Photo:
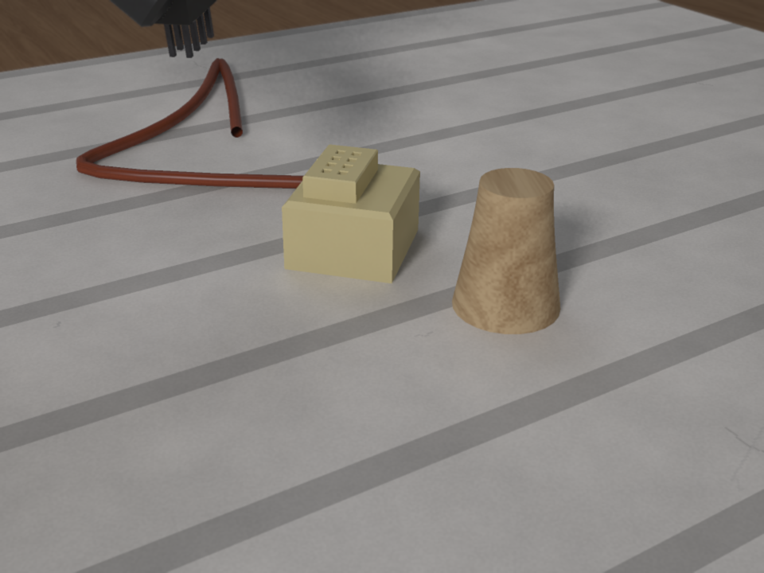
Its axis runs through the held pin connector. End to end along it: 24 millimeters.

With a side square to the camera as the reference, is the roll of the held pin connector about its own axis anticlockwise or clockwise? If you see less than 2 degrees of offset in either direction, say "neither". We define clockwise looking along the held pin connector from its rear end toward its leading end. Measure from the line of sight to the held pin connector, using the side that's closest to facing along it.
clockwise

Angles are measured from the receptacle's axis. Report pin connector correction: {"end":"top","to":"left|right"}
{"end":"top","to":"right"}

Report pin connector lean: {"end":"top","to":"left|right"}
{"end":"top","to":"left"}

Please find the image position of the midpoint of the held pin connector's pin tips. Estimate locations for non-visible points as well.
x=192, y=46

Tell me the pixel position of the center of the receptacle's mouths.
x=341, y=162

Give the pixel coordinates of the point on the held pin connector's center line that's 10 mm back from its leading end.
x=186, y=11

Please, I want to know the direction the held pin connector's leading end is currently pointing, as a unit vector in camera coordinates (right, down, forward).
[0.05, 0.82, 0.57]

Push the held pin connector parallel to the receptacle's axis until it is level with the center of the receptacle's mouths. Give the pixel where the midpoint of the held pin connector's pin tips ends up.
x=202, y=163
